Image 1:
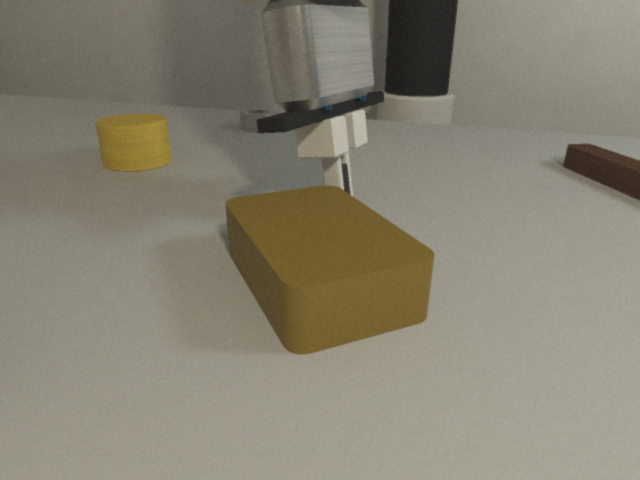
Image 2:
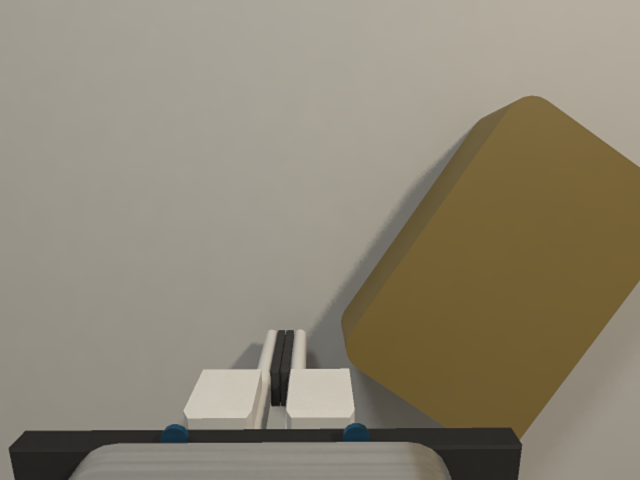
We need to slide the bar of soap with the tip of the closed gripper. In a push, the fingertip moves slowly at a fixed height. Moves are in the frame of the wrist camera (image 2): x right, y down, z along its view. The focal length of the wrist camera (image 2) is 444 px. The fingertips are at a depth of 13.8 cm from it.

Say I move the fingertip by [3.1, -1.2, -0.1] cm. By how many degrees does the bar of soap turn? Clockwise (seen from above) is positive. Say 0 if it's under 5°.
0

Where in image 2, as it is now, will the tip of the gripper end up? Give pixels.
[386, 307]

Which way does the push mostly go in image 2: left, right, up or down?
right
